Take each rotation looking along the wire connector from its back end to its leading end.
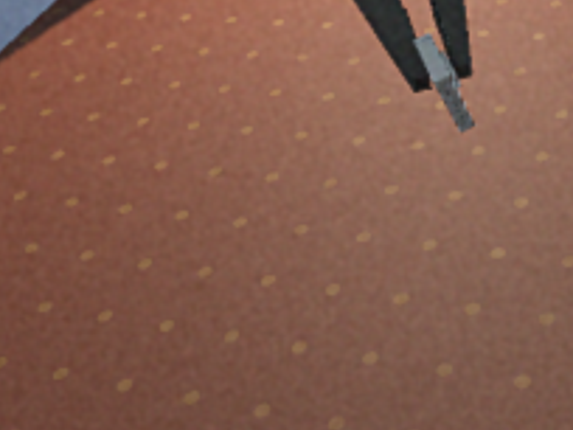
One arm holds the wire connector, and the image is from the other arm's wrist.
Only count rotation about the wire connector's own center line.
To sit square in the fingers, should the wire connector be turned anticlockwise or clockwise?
anticlockwise
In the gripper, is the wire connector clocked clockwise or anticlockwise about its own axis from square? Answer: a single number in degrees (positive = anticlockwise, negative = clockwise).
-12
